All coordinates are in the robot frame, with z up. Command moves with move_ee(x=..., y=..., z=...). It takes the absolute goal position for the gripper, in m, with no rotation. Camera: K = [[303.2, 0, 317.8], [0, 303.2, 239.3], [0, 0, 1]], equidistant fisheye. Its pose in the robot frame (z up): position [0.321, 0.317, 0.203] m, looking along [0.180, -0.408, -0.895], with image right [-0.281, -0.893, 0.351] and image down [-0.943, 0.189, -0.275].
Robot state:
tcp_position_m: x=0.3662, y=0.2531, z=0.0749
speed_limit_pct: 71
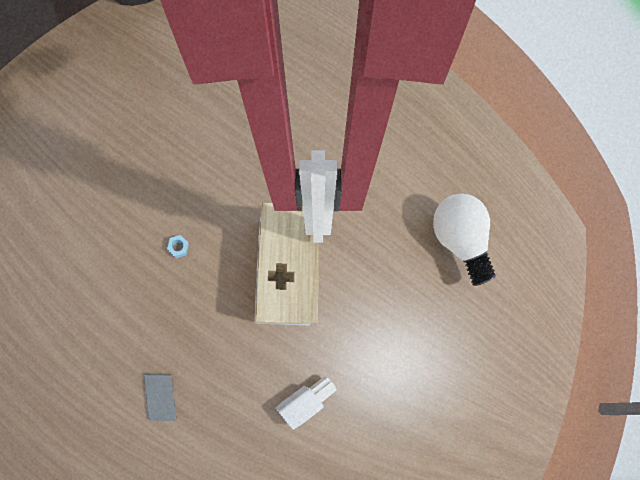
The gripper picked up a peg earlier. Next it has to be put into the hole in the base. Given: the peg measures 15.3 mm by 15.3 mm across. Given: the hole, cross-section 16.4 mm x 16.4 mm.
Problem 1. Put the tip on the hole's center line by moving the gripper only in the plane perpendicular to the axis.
move_ee(x=0.3451, y=0.2822, z=0.0718)
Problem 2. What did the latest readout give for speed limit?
71%
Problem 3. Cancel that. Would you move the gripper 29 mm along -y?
move_ee(x=0.3662, y=0.2241, z=0.0749)
